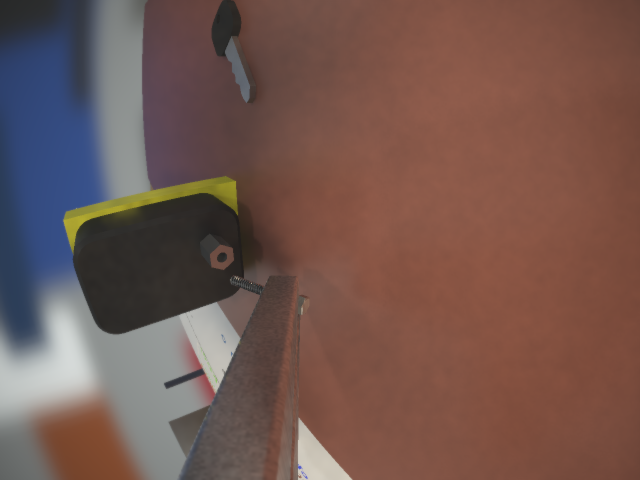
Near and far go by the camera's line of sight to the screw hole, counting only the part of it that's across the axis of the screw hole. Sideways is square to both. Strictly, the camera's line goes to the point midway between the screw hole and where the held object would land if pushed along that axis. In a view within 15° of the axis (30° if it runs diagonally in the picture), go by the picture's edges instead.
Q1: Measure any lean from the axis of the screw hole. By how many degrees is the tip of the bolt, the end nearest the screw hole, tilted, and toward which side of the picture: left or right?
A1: 22° to the left
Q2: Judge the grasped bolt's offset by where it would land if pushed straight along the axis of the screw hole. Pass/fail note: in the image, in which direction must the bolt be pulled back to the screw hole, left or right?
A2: Right
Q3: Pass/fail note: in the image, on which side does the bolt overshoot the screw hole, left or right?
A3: Left
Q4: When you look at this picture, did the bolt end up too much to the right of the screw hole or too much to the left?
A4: left
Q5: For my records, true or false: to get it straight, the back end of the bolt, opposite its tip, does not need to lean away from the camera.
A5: True
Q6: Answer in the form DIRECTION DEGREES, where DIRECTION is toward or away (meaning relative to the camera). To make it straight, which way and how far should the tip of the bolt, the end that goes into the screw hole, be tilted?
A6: away 17
